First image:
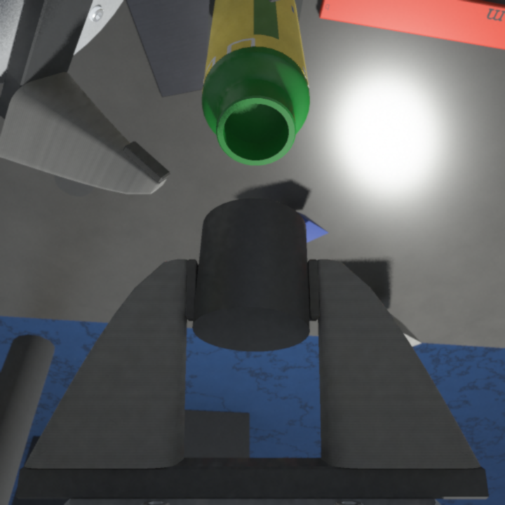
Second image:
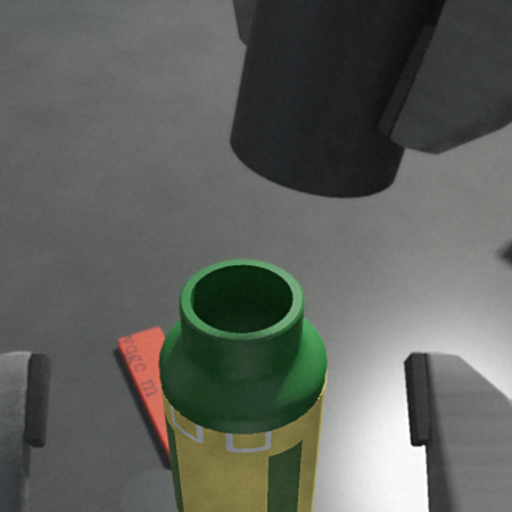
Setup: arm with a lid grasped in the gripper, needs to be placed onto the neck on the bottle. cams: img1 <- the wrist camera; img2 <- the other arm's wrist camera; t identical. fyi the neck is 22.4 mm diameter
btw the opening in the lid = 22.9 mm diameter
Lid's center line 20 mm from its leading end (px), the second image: (346, 28)
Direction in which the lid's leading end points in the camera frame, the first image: [0.03, -0.86, 0.52]
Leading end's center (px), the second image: (312, 155)
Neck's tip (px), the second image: (241, 297)
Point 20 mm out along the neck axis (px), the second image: (240, 202)
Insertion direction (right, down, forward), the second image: [0.02, 0.71, 0.71]
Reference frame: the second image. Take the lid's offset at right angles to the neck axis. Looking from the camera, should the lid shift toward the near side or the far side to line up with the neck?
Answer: Near side
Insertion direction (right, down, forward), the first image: [0.00, -0.73, 0.68]
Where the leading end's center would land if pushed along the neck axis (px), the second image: (305, 271)
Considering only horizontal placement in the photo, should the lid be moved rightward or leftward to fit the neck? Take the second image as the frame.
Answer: It should be moved leftward.
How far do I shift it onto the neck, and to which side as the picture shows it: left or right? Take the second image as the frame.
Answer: 11.4 mm to the left
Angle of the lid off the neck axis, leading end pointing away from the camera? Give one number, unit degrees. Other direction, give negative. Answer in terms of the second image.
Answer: -6
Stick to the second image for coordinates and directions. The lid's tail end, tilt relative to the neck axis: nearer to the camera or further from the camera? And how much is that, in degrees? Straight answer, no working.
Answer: Further, 6°
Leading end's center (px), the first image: (254, 229)
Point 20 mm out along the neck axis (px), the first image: (256, 178)
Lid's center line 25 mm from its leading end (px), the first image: (251, 316)
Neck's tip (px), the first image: (256, 133)
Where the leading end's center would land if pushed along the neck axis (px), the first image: (254, 173)
